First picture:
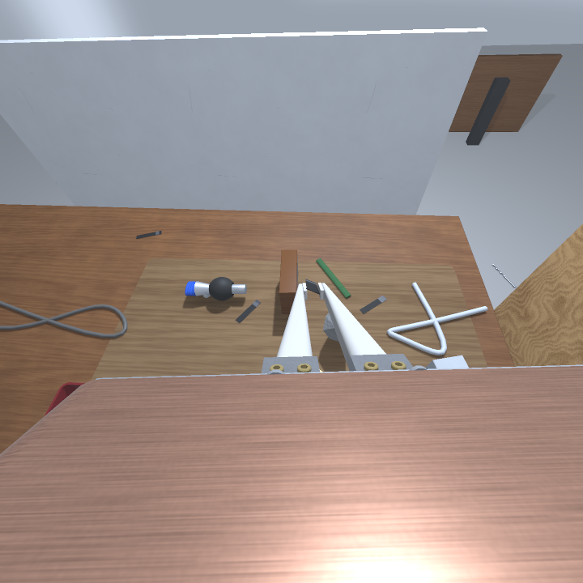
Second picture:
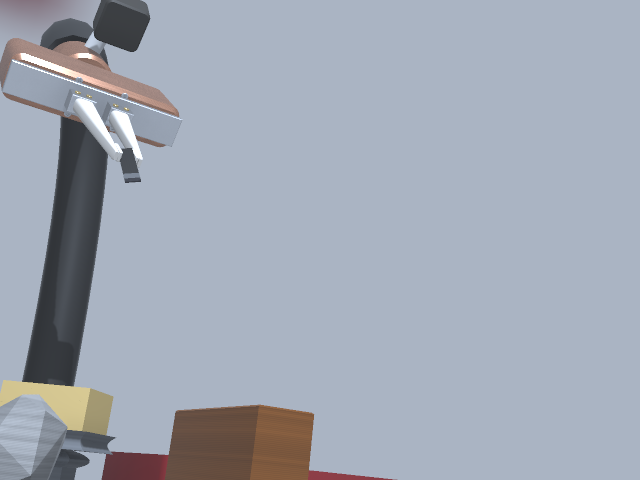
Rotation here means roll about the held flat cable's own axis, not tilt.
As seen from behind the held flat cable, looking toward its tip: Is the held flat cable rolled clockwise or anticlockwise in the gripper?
Clockwise
